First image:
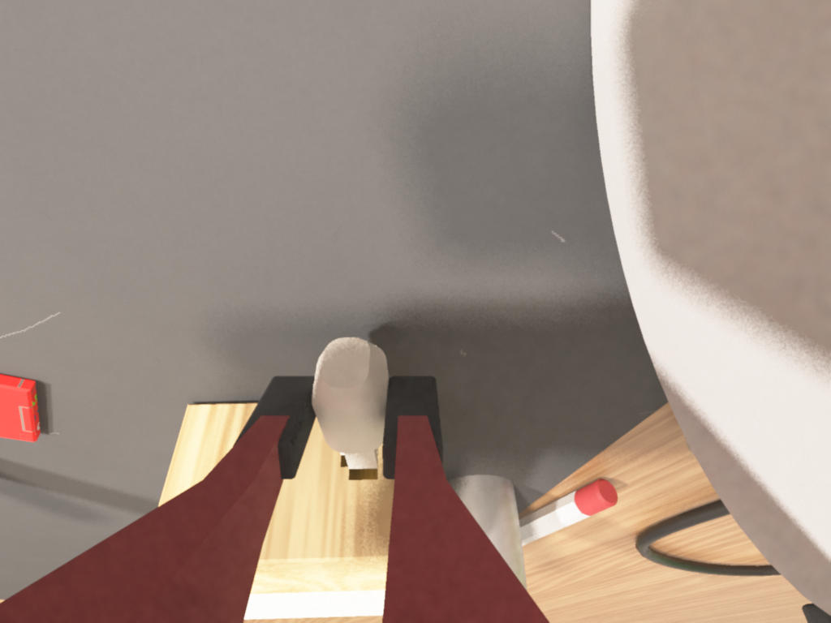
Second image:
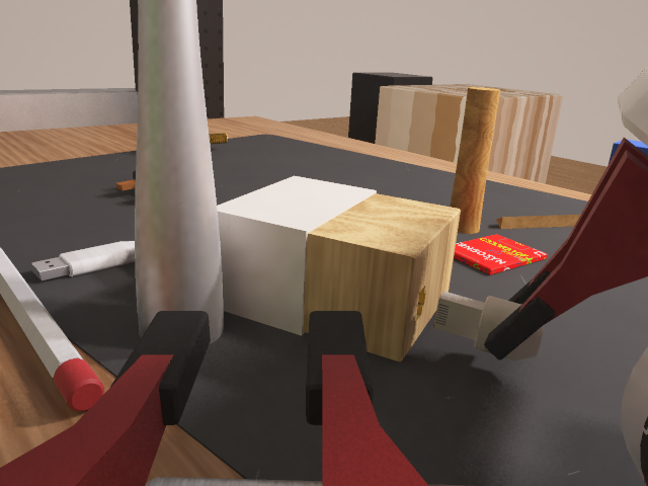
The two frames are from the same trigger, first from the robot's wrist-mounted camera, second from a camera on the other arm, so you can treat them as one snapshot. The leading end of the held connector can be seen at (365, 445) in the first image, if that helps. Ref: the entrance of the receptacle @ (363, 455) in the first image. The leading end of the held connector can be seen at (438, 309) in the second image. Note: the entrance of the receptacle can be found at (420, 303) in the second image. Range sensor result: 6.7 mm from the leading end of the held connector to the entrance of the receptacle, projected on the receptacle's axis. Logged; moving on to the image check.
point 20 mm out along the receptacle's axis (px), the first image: (356, 420)
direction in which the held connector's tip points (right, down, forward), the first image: [0.03, 0.66, 0.75]
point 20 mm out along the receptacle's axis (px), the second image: (476, 318)
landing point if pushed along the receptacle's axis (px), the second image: (419, 304)
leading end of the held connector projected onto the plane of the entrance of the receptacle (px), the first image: (367, 456)
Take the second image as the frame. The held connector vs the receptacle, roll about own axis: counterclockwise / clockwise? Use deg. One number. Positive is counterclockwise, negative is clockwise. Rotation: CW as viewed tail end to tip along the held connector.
-1
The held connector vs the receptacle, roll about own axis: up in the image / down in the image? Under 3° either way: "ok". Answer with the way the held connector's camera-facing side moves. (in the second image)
ok
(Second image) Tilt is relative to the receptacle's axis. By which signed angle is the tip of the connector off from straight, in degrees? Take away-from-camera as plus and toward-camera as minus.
-2°
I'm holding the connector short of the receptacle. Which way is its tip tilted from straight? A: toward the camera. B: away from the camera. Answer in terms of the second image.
A
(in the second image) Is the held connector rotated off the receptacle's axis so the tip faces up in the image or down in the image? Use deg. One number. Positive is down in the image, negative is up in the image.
-2
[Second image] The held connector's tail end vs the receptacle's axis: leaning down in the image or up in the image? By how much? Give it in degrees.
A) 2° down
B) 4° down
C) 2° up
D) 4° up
A
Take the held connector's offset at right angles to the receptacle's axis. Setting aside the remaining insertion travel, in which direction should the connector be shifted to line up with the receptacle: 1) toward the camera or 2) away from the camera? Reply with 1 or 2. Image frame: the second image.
2
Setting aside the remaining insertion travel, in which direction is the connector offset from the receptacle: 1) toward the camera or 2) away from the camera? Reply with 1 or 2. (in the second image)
1
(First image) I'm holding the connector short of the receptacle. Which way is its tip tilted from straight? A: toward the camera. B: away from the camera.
A
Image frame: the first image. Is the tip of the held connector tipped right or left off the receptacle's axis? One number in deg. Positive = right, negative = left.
1
